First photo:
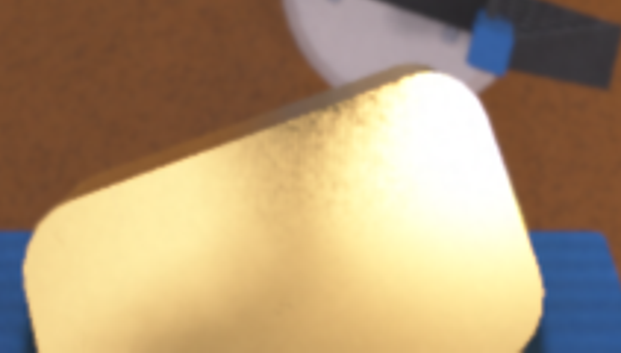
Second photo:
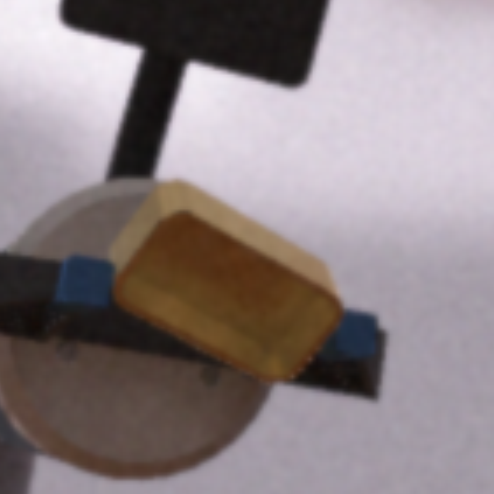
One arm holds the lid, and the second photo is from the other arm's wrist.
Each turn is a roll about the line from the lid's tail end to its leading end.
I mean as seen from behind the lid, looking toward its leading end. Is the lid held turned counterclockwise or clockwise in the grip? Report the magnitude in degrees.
19° counterclockwise
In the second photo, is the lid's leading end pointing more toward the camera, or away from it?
Toward
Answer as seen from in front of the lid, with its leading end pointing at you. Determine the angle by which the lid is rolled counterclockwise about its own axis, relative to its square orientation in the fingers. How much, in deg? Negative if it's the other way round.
-19
